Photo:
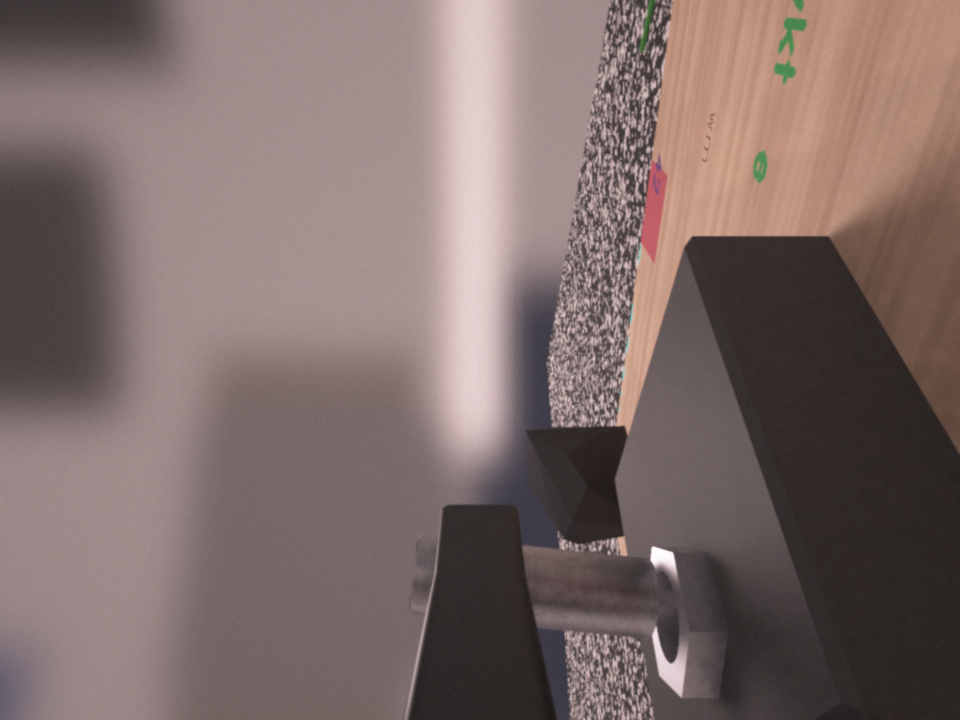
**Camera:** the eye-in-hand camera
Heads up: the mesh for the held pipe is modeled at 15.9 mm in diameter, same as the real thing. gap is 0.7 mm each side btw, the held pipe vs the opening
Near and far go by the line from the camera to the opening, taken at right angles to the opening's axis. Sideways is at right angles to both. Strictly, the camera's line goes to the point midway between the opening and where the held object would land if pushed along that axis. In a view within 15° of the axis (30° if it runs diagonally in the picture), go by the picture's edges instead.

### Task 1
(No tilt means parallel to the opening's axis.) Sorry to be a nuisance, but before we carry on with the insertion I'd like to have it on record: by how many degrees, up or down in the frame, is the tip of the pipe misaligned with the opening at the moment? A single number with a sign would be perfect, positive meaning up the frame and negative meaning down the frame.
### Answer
-5.5°
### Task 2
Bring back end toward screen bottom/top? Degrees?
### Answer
Toward screen bottom, 5.5°
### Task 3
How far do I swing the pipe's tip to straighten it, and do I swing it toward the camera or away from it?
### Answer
3.2°, toward the camera
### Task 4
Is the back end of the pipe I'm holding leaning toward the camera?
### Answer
Yes.
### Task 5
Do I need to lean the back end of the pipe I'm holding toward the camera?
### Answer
No.
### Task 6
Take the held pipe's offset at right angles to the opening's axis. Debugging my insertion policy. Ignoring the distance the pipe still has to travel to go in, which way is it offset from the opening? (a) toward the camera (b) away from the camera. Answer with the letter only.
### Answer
b
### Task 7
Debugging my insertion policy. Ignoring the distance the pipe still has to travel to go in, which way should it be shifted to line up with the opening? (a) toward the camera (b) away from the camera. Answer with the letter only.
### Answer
a
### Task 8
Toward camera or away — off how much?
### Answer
4 mm away from the camera.
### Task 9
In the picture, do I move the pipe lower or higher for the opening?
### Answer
Move it lower in the picture.
